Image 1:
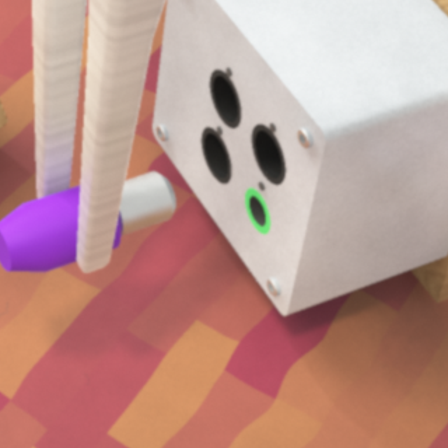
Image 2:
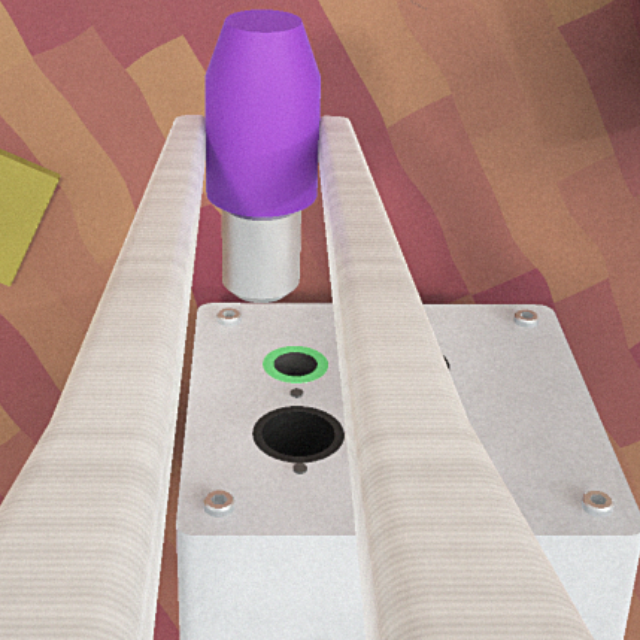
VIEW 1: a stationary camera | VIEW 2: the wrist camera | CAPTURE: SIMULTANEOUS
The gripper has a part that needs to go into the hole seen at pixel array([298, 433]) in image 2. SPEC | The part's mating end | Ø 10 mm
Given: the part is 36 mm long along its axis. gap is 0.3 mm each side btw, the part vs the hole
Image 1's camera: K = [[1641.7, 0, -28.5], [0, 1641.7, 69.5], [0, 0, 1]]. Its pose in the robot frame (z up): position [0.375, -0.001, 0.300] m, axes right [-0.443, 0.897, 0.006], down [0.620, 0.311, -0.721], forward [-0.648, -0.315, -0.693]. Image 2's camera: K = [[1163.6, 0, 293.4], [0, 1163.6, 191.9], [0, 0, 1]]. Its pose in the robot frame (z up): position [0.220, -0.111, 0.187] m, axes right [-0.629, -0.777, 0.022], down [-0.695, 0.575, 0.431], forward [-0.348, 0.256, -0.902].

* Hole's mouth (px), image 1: (268,154)
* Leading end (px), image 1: (167,193)
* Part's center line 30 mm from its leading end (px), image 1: (30,239)
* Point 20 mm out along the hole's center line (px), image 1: (184,182)
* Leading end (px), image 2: (260,289)
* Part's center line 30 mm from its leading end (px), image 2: (263,71)
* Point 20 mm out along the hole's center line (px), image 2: (301,315)
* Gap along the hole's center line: 28 mm
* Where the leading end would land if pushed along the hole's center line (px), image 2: (259,459)
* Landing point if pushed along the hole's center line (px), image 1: (286,153)

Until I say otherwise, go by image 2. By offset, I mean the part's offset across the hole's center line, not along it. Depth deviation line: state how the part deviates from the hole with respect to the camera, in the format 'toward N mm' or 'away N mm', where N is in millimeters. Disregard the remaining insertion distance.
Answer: toward 6 mm

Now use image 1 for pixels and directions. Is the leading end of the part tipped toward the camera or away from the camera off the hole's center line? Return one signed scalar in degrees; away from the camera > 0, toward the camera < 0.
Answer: 0
